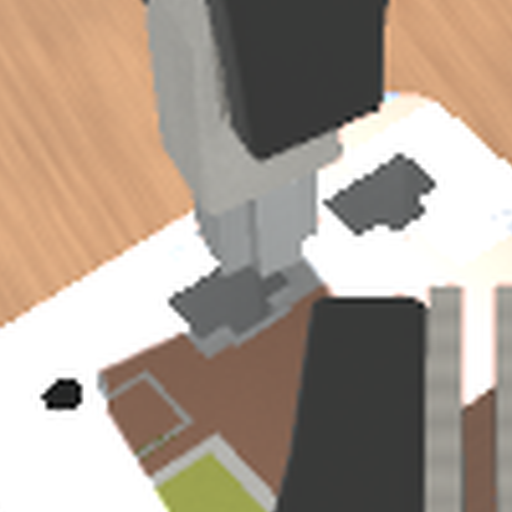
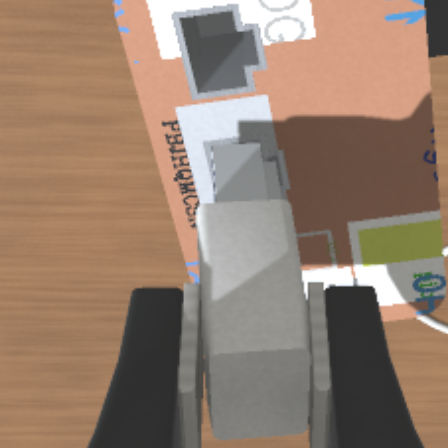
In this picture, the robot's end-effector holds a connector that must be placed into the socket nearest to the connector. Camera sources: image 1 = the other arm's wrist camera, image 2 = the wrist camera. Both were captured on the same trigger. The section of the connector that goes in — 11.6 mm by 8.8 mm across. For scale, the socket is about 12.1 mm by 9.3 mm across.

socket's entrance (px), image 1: (227, 291)
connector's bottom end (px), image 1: (258, 234)
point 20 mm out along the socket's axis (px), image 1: (209, 174)
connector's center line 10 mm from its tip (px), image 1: (254, 179)
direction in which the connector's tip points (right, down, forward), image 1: [-0.05, 0.61, 0.79]
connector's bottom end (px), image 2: (236, 176)
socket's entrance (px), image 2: (241, 175)
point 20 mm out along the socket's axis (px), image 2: (241, 266)
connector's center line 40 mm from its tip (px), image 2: (259, 389)
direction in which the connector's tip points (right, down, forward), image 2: [-0.10, -0.64, 0.76]
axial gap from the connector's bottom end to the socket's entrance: 6 mm
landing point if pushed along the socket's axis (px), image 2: (236, 149)
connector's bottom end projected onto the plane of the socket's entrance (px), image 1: (263, 269)

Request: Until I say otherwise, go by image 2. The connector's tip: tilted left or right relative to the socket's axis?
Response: left

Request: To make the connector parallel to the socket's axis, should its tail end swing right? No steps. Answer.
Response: no

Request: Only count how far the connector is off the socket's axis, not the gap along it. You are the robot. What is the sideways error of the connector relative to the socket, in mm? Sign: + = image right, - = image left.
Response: -1 mm

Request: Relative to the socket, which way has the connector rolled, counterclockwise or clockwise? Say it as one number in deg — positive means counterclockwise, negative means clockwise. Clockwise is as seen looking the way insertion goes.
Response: -9

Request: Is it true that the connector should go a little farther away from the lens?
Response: Yes

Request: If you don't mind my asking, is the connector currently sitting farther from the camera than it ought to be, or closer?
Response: closer

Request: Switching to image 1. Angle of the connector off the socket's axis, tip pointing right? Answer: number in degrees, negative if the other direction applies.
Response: -2

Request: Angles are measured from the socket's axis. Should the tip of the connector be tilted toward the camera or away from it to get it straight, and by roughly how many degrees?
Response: Toward the camera, 4°

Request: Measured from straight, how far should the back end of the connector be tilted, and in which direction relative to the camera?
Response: 4°, away from the camera
